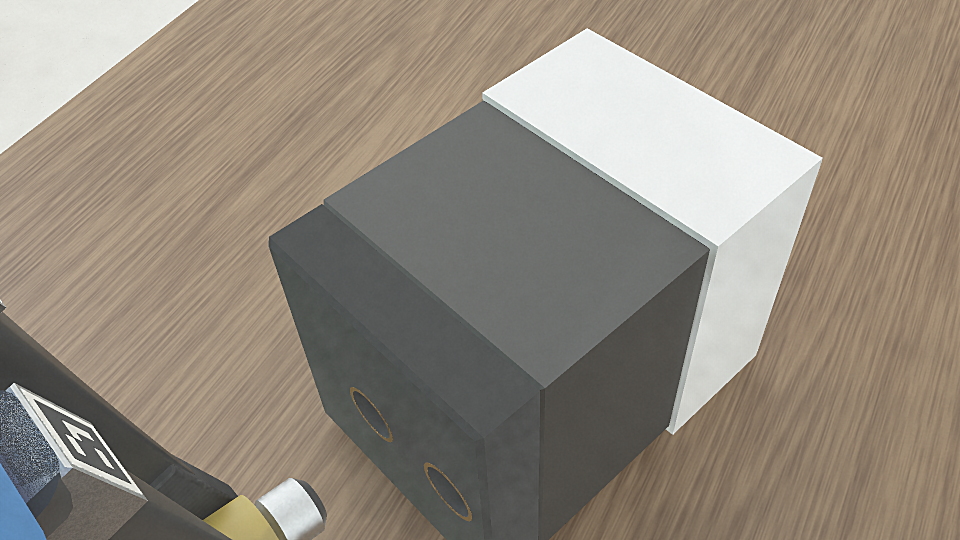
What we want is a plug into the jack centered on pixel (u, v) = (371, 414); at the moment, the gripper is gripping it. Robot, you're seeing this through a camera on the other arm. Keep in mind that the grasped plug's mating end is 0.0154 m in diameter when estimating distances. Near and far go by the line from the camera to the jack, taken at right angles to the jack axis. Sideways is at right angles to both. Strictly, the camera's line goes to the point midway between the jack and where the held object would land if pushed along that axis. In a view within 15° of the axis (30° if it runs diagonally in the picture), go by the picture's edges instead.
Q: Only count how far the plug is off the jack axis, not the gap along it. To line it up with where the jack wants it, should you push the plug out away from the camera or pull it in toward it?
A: Push out

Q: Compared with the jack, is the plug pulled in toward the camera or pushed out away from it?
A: Pulled in

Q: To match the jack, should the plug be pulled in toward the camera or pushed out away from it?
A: Pushed out

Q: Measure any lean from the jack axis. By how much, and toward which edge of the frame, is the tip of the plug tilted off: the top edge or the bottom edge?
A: 3° toward the bottom edge

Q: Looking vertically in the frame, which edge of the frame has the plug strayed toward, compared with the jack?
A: The bottom edge

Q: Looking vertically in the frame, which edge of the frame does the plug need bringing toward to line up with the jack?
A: The top edge

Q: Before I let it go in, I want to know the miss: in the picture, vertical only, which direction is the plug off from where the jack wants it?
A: Down

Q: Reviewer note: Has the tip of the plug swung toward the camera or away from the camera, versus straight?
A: The tip has swung 6° away from the camera.

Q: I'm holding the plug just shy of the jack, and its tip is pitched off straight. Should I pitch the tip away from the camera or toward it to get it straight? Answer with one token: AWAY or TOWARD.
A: TOWARD

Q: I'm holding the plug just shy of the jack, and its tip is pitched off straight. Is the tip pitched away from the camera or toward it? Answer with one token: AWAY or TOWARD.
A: AWAY
